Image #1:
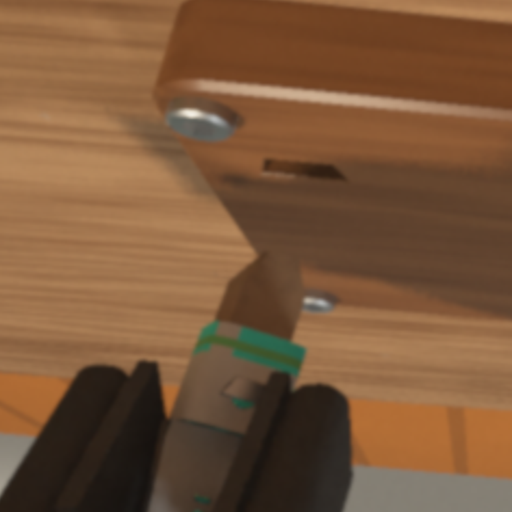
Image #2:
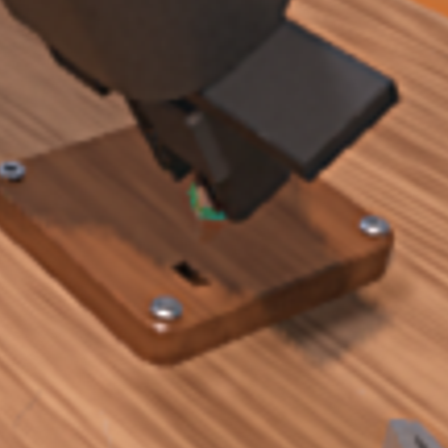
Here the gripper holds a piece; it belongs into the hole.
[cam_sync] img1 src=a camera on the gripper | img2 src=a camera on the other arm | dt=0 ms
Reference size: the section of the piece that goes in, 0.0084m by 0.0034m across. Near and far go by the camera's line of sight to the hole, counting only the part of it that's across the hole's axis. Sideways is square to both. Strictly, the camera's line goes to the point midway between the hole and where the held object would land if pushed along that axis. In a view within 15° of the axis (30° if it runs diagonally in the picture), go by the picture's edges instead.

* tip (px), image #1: (283, 256)
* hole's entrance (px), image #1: (302, 170)
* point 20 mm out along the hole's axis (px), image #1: (261, 344)
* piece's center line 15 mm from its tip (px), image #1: (235, 392)
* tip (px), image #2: (201, 237)
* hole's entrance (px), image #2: (190, 274)
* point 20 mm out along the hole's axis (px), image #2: (205, 199)
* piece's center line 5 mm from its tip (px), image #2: (207, 219)
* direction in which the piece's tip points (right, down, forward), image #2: [-0.11, 0.75, 0.66]
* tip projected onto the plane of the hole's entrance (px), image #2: (194, 274)
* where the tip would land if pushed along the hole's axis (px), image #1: (302, 173)
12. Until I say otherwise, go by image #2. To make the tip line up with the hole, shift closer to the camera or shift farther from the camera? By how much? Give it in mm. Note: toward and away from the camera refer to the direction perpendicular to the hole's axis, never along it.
0.6 mm closer
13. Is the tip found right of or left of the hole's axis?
right
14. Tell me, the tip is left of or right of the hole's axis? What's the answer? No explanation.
right
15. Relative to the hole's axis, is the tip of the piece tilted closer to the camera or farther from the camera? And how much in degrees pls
4° farther
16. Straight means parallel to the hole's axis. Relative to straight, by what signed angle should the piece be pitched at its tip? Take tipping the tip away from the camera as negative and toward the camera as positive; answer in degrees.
+4°
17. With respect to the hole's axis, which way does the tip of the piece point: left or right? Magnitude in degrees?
5° left
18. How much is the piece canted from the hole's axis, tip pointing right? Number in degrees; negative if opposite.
-5
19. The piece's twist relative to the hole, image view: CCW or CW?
CW
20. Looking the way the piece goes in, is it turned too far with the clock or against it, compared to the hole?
With it
